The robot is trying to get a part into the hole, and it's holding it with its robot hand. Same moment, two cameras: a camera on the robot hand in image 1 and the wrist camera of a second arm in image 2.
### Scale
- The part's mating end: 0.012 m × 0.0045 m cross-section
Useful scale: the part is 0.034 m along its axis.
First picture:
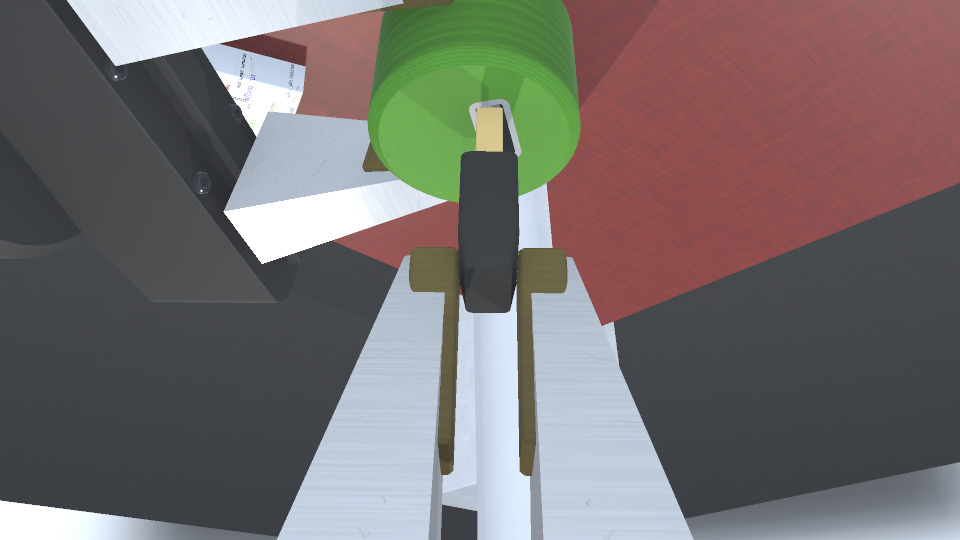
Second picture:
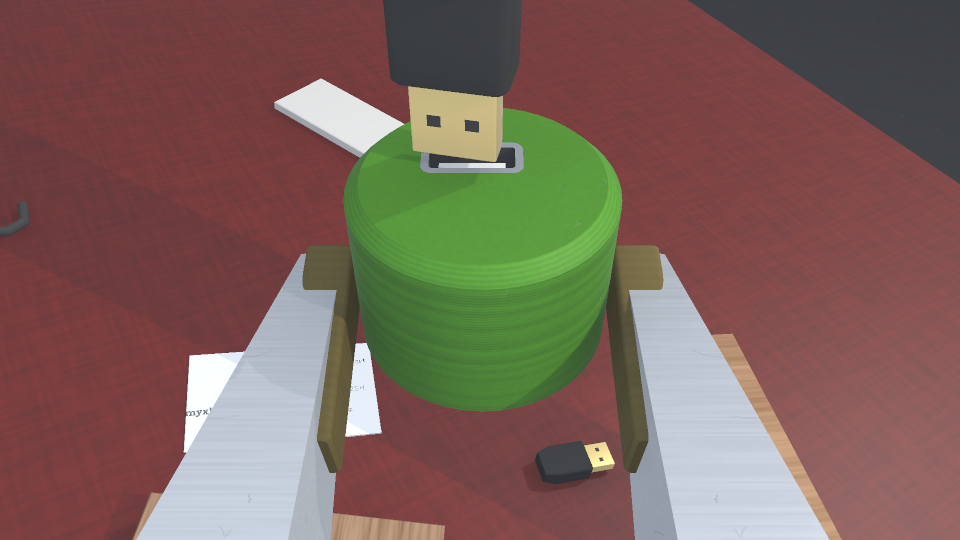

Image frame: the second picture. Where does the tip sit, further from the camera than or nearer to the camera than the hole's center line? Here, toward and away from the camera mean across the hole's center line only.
Nearer
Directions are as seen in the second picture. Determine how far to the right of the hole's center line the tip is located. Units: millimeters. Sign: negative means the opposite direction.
-2.0
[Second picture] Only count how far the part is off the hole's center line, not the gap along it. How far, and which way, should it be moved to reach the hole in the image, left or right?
2.0 mm right
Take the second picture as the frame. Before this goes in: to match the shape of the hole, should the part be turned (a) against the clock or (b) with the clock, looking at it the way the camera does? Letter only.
a
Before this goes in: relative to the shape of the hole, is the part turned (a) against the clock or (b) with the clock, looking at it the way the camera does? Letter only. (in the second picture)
b
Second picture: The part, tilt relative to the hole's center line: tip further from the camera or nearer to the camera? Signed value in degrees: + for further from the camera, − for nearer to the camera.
0
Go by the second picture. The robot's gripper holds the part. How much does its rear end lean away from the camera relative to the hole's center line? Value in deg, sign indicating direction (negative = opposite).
0
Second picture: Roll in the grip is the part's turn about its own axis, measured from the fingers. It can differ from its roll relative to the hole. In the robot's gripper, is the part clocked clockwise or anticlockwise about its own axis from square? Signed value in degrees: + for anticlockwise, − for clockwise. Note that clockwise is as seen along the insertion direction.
0
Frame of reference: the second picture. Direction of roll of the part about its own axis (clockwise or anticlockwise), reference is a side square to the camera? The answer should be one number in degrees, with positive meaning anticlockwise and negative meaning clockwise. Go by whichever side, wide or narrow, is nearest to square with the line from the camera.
-15
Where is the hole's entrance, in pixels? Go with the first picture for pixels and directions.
[495, 131]
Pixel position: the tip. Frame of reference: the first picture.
[489, 132]
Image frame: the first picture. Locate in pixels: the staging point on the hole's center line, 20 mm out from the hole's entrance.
[495, 215]
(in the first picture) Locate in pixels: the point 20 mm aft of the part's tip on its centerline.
[488, 218]
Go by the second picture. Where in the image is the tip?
[457, 148]
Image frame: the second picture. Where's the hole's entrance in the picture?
[472, 157]
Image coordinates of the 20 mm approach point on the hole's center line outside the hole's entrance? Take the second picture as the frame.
[470, 30]
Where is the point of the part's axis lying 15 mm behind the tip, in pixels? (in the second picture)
[455, 53]
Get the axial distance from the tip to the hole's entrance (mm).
2.2
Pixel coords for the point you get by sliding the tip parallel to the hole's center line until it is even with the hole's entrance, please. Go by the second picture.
[458, 160]
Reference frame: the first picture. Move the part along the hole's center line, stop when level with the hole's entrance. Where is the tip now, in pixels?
[489, 123]
